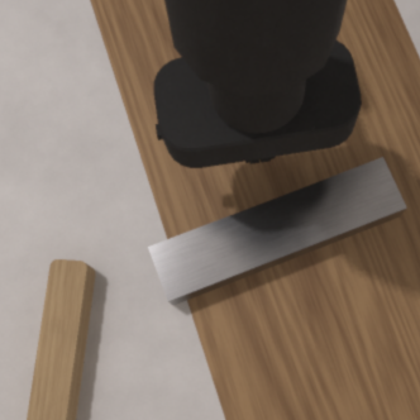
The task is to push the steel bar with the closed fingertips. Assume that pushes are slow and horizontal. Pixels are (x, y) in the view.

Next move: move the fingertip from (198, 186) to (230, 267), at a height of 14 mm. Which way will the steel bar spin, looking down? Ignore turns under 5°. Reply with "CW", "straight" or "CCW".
CCW
